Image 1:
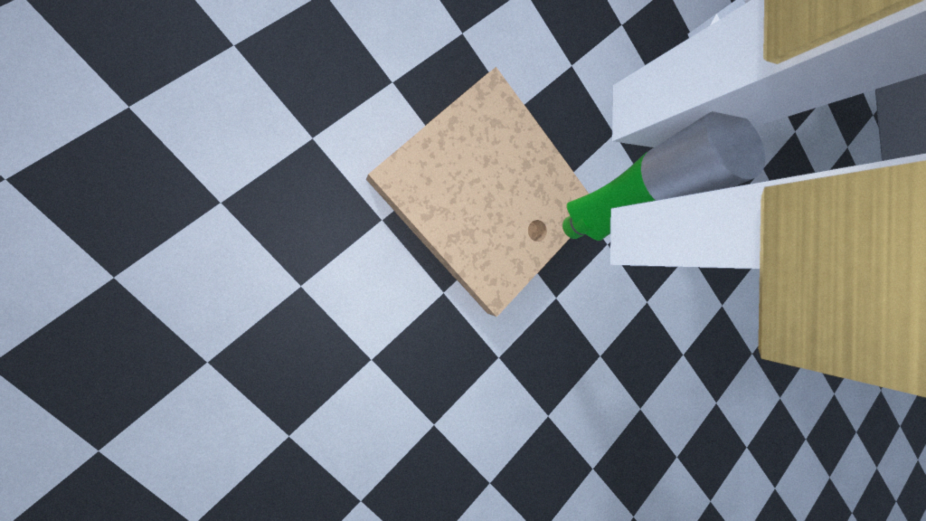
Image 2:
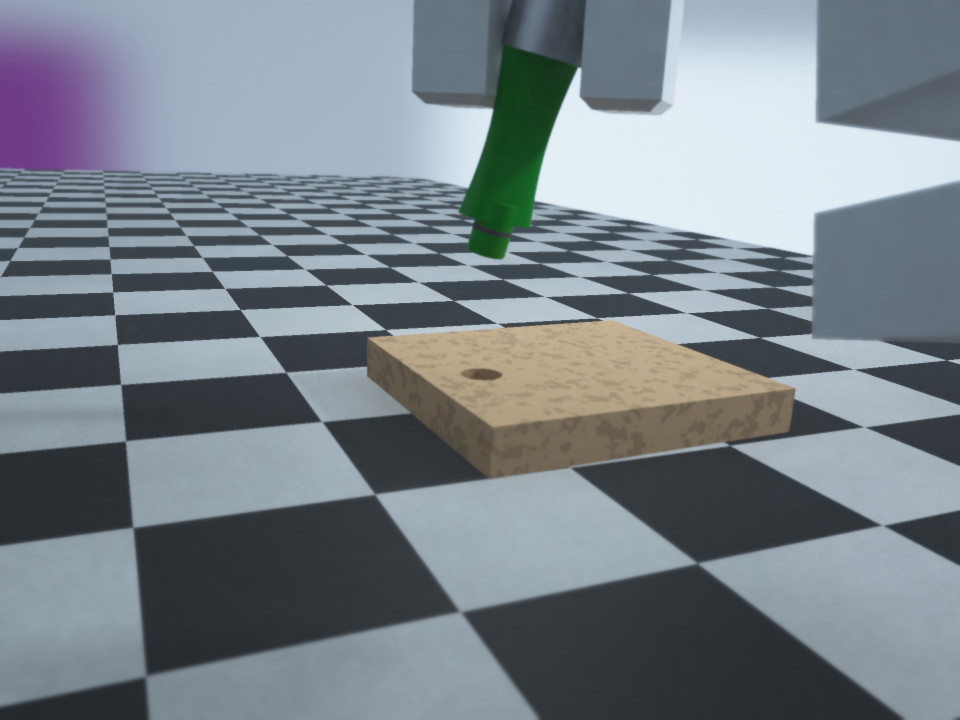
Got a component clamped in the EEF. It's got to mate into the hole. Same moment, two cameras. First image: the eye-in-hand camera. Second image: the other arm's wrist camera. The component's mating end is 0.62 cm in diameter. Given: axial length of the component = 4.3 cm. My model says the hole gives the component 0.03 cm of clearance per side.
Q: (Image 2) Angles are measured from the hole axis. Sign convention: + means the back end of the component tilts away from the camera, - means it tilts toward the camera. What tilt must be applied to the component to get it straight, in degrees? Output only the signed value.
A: +4
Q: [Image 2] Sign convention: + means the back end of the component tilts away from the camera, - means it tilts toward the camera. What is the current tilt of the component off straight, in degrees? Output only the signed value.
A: -4
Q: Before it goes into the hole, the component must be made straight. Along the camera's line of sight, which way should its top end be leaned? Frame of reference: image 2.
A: Away from the camera
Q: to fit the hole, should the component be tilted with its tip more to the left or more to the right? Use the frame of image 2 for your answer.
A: right
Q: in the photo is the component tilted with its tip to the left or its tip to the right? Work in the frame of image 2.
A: left
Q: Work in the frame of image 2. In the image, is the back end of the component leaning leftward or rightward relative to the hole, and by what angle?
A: Rightward, 13°
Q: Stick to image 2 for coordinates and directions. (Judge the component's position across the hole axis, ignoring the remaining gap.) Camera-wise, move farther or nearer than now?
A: Nearer
